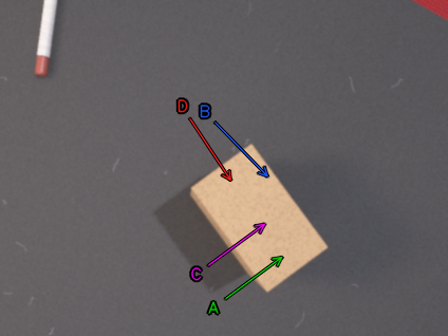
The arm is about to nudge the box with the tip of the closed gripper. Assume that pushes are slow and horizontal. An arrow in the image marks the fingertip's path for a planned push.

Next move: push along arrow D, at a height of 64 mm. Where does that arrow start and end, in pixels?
From (189, 118) to (230, 179)

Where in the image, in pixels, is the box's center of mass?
(249, 217)

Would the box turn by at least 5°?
No
